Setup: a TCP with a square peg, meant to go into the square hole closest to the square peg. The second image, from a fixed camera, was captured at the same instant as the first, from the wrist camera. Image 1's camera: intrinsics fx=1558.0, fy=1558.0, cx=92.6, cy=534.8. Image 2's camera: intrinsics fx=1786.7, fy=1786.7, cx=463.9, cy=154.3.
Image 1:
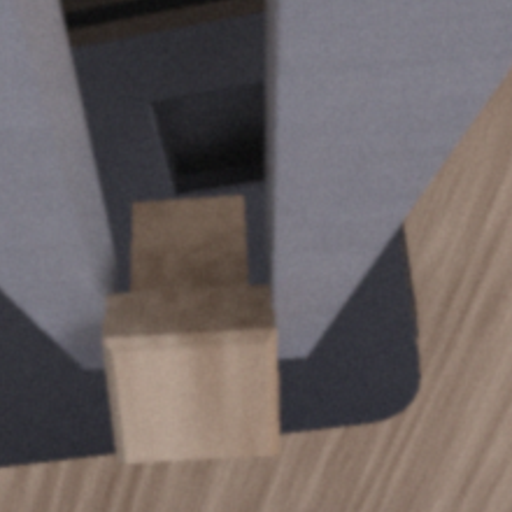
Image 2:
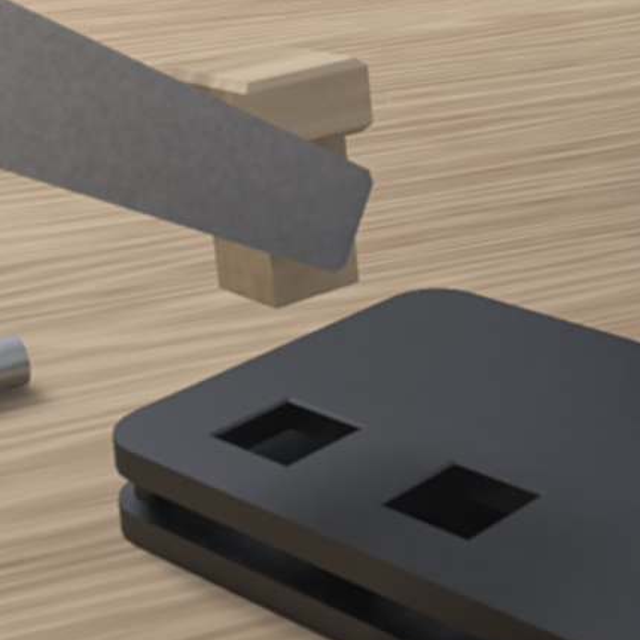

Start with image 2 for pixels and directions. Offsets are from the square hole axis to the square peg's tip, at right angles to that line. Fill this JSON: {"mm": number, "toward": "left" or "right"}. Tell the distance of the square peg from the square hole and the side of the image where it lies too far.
{"mm": 1.1, "toward": "right"}

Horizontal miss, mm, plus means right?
1.1 mm
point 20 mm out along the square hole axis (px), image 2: (278, 278)
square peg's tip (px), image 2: (289, 286)

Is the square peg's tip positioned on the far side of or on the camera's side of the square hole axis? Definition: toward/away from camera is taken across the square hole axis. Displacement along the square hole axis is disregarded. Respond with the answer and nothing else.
camera's side

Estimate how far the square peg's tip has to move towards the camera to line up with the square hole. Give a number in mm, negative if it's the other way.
-1.4
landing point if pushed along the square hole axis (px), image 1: (201, 144)
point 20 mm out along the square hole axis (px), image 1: (206, 244)
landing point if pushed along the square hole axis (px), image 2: (297, 434)

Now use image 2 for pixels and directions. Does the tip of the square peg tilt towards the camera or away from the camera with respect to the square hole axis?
towards

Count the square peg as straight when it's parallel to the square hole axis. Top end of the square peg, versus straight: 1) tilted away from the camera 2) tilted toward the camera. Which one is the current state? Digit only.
1
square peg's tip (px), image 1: (191, 243)
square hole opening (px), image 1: (216, 143)
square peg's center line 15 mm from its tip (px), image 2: (276, 164)
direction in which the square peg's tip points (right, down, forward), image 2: [0.08, 0.97, 0.25]
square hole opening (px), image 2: (287, 430)
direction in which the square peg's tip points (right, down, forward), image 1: [0.03, -0.73, 0.69]
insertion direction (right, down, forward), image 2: [0.02, 0.95, 0.30]
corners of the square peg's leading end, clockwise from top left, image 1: (133, 201), (243, 194), (246, 283), (142, 289)

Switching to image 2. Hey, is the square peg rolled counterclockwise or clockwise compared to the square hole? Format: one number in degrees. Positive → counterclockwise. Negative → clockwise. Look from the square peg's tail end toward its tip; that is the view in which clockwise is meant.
-9
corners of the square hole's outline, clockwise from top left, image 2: (211, 434), (288, 398), (363, 426), (286, 465)
